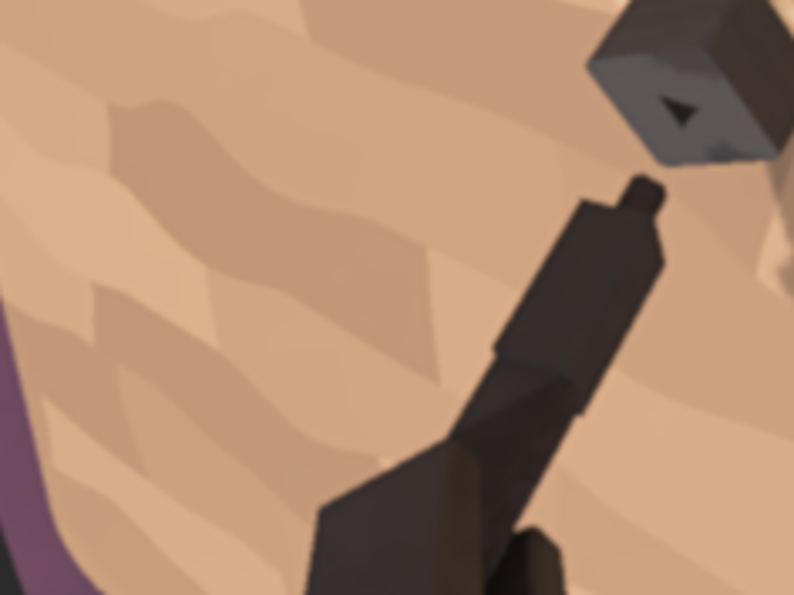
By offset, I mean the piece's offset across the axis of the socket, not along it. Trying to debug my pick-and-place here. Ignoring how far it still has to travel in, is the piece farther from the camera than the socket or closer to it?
Closer
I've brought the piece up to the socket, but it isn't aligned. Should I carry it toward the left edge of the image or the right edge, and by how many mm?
The left edge, 1.4 mm
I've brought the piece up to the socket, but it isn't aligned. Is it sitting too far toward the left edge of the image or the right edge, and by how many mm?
The right edge, 1.4 mm
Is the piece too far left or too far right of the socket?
right
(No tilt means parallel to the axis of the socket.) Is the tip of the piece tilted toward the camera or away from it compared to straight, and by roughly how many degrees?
Away from the camera, 4°
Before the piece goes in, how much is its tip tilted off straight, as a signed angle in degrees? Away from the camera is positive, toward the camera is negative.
+4°
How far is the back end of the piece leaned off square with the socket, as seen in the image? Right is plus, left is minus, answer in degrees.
2°
